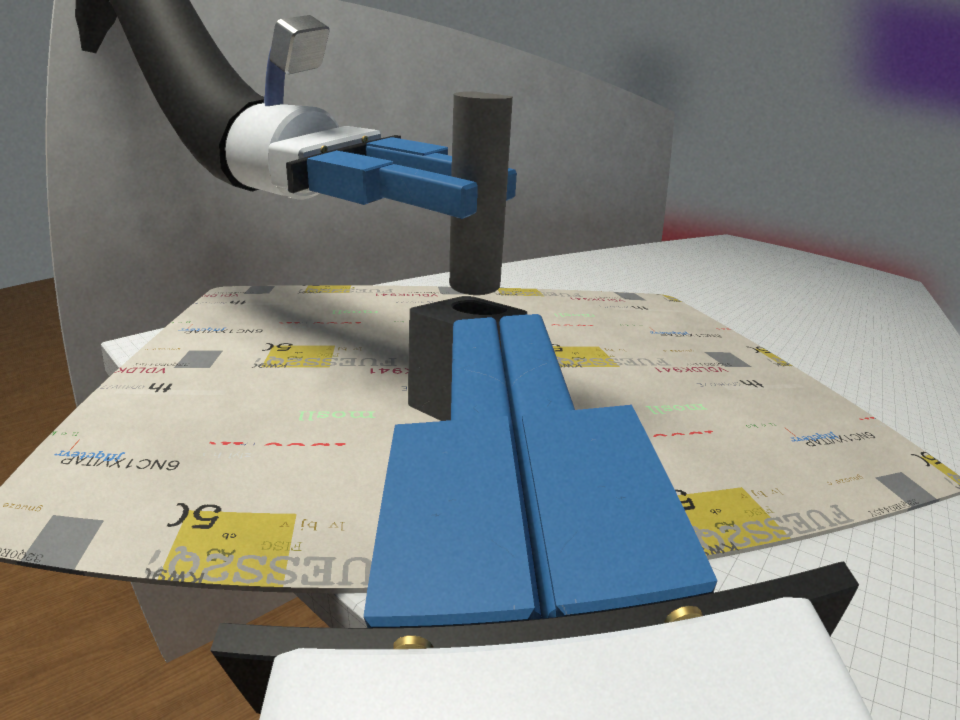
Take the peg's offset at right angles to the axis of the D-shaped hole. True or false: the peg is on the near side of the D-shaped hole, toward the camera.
False
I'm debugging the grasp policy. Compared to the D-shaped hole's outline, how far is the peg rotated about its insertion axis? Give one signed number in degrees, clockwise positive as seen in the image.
-5°
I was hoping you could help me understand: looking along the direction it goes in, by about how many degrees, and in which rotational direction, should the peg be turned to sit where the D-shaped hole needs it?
5° clockwise
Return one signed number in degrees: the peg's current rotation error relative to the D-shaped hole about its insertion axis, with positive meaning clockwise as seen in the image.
-5
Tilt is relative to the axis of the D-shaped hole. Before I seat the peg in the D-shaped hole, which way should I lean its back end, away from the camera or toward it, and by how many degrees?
Away from the camera, by 14 degrees.
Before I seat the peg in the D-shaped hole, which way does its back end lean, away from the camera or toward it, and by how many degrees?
Toward the camera, by 14 degrees.
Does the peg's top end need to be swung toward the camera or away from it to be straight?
The top end needs to be swung away from the camera.
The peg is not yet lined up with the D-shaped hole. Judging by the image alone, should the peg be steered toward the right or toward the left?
Toward the right
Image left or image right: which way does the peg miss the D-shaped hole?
Image left
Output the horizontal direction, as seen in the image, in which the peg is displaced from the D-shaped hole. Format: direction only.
left
